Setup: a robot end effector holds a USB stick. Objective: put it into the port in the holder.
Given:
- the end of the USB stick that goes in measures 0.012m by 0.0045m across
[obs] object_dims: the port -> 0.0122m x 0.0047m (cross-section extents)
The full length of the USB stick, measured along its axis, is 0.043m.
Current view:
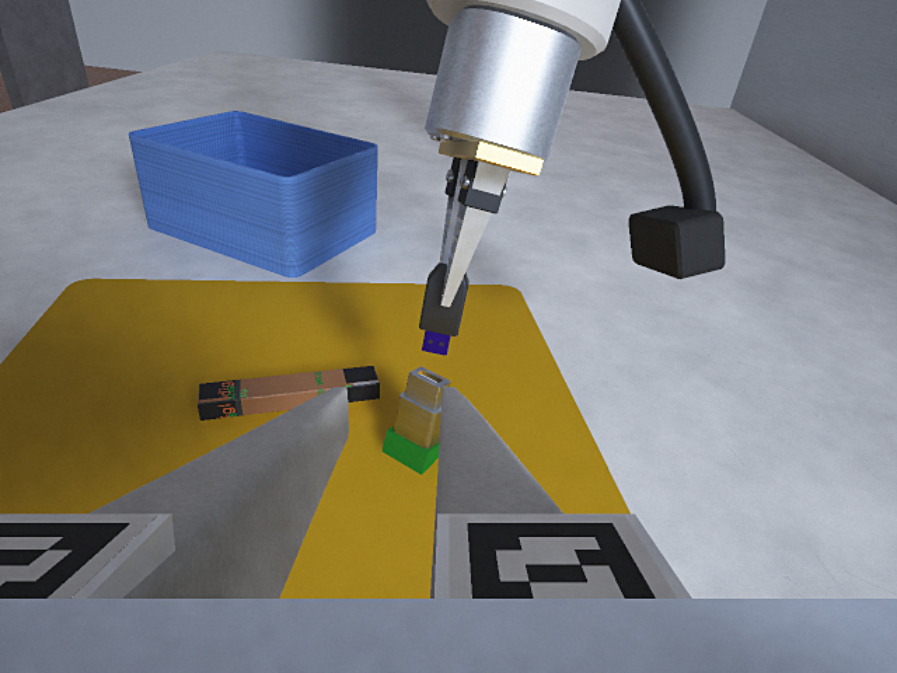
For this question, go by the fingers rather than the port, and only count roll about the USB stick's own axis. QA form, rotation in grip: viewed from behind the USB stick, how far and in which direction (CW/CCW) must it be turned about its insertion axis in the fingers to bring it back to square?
12.6° CCW
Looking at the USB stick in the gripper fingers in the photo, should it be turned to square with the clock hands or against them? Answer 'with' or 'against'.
against
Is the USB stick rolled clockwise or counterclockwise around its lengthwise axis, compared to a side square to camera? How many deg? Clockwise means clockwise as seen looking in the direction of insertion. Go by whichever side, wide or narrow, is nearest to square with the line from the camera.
Clockwise, 1.8°
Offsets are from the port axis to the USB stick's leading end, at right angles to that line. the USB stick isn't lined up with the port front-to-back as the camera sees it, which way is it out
back, away from the camera
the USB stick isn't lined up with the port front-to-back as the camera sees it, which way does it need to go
forward, toward the camera
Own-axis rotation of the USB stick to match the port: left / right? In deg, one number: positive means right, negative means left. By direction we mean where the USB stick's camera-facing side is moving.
-27.3
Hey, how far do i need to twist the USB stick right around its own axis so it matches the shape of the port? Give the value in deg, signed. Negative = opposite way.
-27.3
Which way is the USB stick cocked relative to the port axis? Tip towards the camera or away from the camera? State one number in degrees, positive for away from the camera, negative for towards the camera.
2.8
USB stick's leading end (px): [434, 351]
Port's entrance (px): [430, 376]
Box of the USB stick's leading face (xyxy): [421, 346, 447, 356]
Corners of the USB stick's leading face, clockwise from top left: [422, 346], [447, 351], [446, 356], [421, 350]
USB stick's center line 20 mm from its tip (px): [442, 313]
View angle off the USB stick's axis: 62.3°
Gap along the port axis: 12 mm
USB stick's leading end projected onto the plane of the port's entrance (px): [429, 373]
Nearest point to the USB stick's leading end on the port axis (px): [434, 354]
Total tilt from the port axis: 3.0°
